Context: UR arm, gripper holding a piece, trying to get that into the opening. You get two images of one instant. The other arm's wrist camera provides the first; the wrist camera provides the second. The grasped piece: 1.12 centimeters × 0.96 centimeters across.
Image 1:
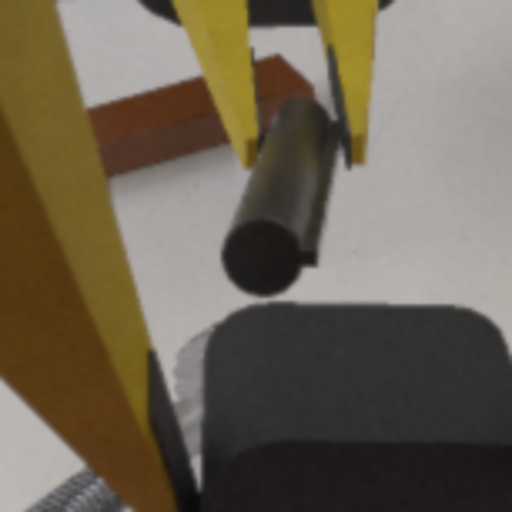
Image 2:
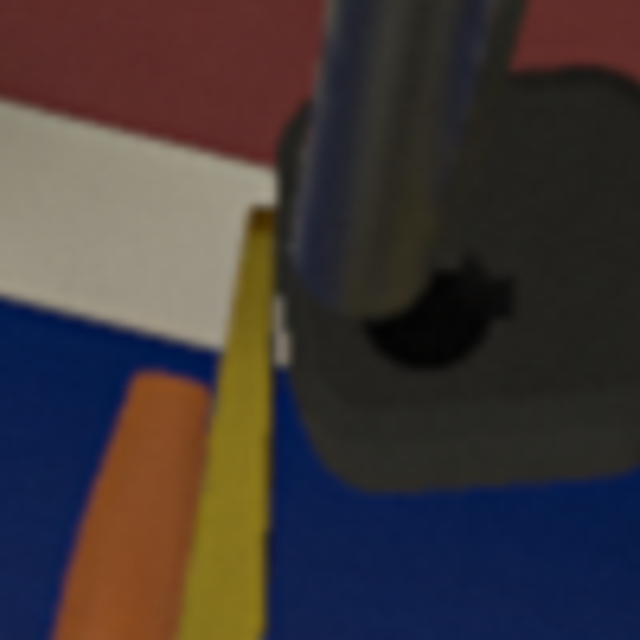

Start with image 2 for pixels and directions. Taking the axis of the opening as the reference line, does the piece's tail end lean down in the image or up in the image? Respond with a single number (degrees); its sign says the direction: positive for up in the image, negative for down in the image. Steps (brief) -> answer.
Tip at [363, 251]
30 mm back along its center line: [399, 64]
If it were straight, that would be at [343, 148]
The difference has a component of 85.9 px up in the image
At about 16.5 px/mm, that's 85.9 / 16.5 = 5.2 mm
Its tail end leans asin(5.2 / 30) = 10° that way, so its tip points down in the image
Answer: 10
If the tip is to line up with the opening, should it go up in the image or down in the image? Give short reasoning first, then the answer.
Tip at [363, 251], opening at [426, 303]
Gap along the axis ≈ 27.1 mm
Pushed straight in, it lands at [377, 325]
Its miss has a component of 20.7 px down in the image
Scale that way ≈ 13.3 px/mm
Offset = 20.7 / 13.3 = 1.6 mm
Answer: Up
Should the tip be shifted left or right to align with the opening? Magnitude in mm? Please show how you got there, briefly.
Tip at [363, 251], opening at [426, 303]
Gap along the axis ≈ 27.1 mm
Pushed straight in, it lands at [377, 325]
Its miss has a component of 48.5 px left
Scale that way ≈ 13.38 px/mm
Offset = 48.5 / 13.38 = 3.6 mm
Answer: Right, 3.6 mm
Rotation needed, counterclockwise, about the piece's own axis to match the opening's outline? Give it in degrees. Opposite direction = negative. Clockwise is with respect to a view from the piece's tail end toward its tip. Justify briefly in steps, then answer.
Across its tip, its midline runs from [286, 250] to [440, 252]
Matched to the opening, that would run from [286, 254] to [440, 248]
So it's rolled about 4° clockwise
Answer: 4
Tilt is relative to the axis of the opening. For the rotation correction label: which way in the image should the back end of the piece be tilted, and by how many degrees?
Left, 6°
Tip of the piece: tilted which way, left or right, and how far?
6° to the left
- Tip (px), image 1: [262, 257]
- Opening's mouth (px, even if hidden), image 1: [309, 380]
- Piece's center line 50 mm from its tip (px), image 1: [290, 168]
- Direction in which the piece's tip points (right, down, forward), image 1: [-0.05, 0.40, -0.92]
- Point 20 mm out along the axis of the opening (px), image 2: [420, 249]
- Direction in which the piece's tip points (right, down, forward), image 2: [-0.07, 0.48, 0.87]
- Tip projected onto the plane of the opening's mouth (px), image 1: [273, 368]
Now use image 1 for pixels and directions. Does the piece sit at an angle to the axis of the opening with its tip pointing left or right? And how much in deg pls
Left, 6 degrees
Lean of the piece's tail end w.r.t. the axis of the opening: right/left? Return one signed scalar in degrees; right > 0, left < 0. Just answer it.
6
